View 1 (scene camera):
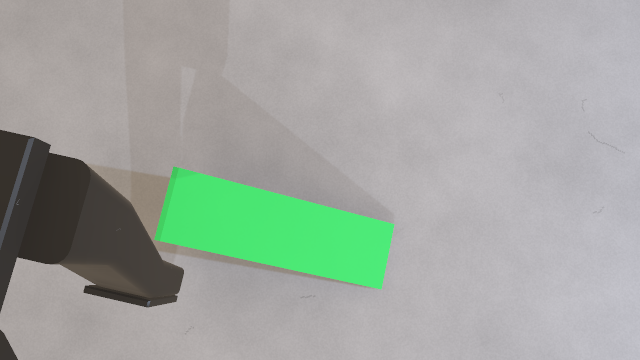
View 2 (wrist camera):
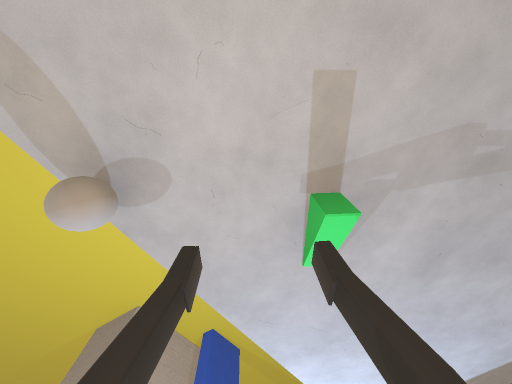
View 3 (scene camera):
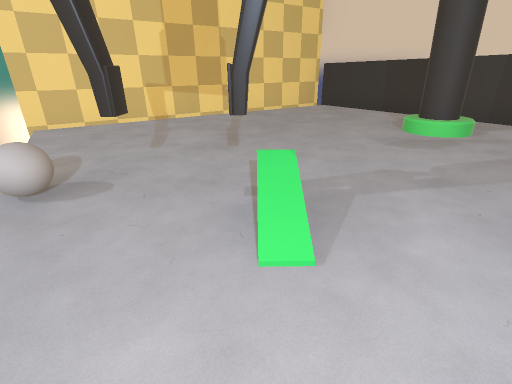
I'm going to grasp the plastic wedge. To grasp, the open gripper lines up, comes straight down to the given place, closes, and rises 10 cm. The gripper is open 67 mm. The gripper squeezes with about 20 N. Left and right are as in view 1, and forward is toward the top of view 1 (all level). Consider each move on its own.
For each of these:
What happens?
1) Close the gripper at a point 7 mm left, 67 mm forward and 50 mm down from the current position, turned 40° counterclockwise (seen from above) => A finger catches its edge, and pushes it aside.
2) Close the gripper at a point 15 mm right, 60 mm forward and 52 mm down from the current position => It's held firmly, and lifts cleanly.
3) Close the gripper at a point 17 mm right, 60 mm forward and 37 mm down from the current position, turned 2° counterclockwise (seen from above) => It's held firmly, and lifts cleanly.
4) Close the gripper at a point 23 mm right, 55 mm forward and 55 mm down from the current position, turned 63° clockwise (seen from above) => A finger hits the plastic wedge on the way in.
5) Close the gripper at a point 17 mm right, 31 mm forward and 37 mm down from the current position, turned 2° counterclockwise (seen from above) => A finger hits the plastic wedge on the way in.
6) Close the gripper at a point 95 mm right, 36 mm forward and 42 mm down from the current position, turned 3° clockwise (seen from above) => The fingers miss it, and close on air.
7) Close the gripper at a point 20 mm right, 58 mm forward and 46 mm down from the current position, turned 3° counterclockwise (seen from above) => It's held firmly, and lifts cleanly.
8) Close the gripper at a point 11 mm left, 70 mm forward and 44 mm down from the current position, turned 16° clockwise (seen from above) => The fingers miss it, and close on air.
